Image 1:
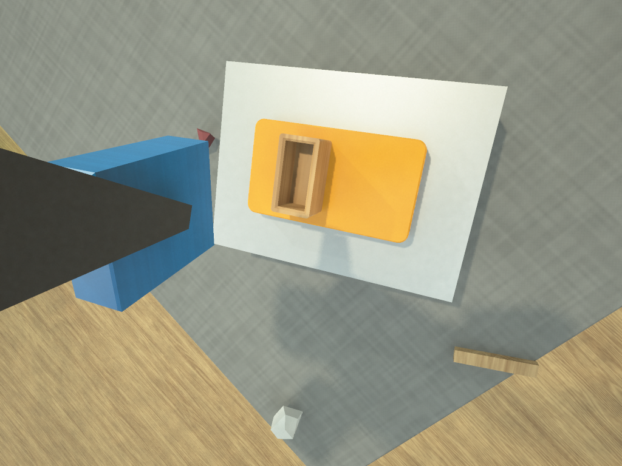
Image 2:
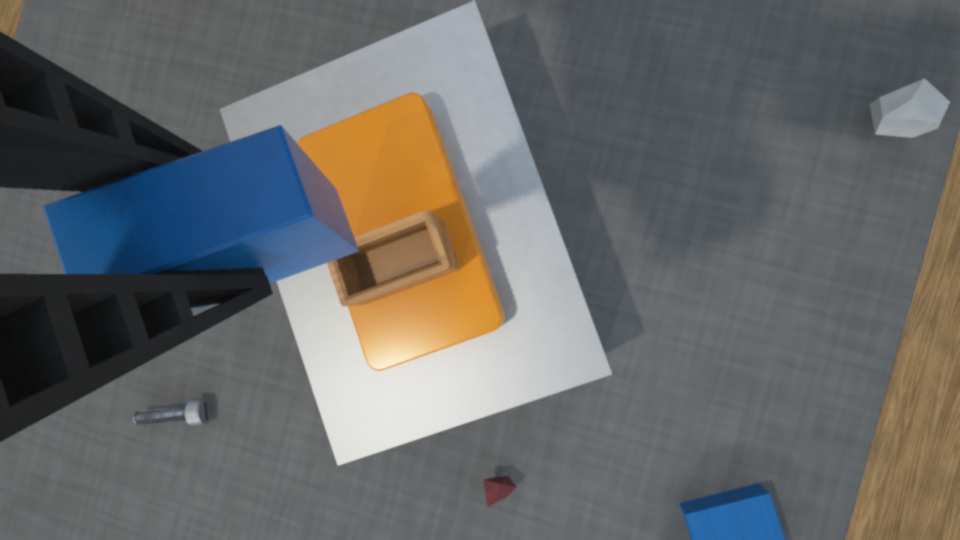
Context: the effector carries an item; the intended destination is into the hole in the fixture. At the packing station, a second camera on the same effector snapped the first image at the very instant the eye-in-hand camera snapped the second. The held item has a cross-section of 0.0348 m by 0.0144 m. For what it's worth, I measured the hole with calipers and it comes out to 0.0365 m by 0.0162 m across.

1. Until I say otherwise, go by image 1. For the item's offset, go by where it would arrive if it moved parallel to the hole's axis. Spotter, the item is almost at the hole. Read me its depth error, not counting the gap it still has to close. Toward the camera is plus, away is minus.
-2.4 mm
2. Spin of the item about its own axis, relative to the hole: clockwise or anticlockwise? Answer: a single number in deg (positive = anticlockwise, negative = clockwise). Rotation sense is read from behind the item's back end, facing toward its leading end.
1
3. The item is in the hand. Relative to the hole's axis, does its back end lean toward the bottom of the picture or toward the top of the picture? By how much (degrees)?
11 deg down
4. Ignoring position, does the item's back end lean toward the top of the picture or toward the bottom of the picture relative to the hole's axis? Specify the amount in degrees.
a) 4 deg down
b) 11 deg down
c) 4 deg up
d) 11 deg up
b
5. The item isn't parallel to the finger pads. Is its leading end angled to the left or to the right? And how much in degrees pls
0 deg
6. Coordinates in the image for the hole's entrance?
[294, 176]
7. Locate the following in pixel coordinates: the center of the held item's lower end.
[193, 192]
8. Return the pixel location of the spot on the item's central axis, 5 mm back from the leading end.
[183, 196]
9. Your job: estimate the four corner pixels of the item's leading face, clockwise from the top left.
[171, 137], [207, 142], [213, 242], [180, 235]
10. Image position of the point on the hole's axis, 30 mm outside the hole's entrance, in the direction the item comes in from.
[271, 179]
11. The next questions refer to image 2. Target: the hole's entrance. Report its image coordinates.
[385, 258]
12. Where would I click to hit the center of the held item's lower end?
[270, 248]
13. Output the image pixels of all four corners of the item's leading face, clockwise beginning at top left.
[183, 246], [335, 192], [356, 249], [204, 305]
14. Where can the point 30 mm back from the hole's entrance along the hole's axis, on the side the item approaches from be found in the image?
[356, 254]
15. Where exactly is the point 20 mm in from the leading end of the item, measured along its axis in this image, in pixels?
[235, 233]
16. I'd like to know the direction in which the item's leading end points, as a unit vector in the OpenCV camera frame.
[-0.05, 0.09, 0.99]
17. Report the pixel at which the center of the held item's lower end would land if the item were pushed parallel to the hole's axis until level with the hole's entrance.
[390, 263]
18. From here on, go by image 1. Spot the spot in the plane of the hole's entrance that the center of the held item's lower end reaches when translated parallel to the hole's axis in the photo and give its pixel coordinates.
[290, 177]
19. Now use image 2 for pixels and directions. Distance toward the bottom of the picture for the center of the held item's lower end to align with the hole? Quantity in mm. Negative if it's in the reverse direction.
-1.4
